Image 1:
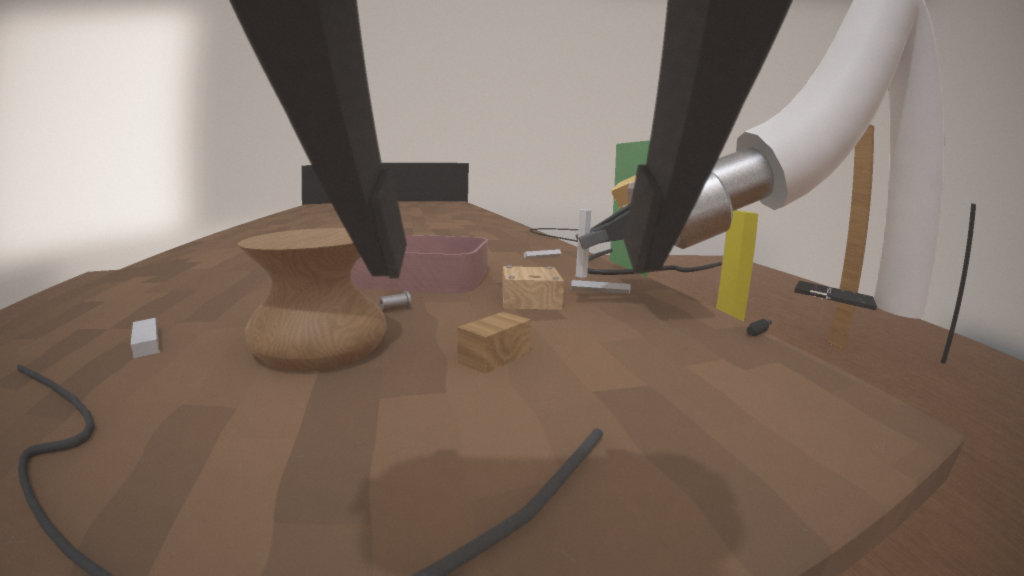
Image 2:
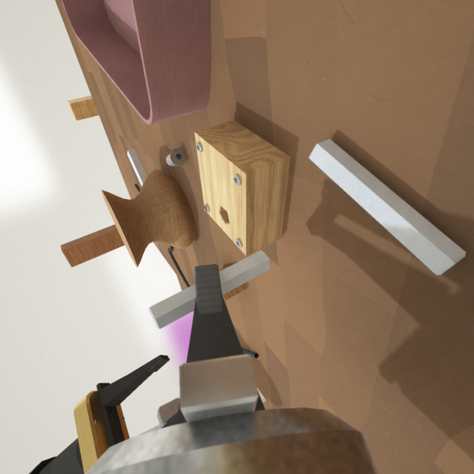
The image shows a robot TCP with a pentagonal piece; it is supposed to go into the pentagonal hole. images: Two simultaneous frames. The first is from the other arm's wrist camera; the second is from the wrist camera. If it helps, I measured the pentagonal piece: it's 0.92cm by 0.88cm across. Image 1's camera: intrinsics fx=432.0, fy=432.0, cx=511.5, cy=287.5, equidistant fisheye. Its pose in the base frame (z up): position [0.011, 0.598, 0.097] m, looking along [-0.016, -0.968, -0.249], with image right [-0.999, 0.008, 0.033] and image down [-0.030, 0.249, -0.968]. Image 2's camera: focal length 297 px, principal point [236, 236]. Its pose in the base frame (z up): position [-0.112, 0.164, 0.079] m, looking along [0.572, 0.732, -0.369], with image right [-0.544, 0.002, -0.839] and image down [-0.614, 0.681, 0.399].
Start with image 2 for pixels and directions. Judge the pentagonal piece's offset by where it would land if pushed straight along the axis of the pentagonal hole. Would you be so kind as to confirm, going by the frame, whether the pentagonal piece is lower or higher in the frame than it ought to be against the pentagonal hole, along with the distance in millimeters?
Lower, 27.8 mm
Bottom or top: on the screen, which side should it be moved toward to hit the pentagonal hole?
top
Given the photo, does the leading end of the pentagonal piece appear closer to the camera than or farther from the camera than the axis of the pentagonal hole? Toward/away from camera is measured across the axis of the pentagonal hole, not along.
closer
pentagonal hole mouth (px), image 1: [535, 276]
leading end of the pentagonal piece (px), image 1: [581, 277]
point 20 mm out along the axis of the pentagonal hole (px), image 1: [536, 251]
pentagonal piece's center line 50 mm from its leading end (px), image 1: [584, 214]
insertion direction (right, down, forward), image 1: [-0.03, 0.97, 0.25]
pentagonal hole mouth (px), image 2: [224, 215]
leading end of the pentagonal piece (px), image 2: [265, 259]
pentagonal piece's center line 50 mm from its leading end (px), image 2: [161, 313]
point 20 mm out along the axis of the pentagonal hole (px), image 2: [189, 230]
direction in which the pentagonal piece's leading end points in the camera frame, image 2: [0.84, -0.39, 0.38]
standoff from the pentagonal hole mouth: 0.2 mm
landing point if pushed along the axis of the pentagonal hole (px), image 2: [266, 259]
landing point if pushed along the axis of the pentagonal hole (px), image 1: [581, 277]
